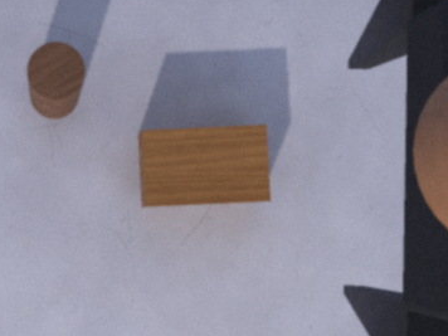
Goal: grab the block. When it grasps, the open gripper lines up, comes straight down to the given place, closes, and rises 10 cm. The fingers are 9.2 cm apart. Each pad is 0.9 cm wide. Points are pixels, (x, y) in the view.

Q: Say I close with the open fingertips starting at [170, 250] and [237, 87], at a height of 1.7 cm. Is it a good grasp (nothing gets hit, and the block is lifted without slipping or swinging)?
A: Yes
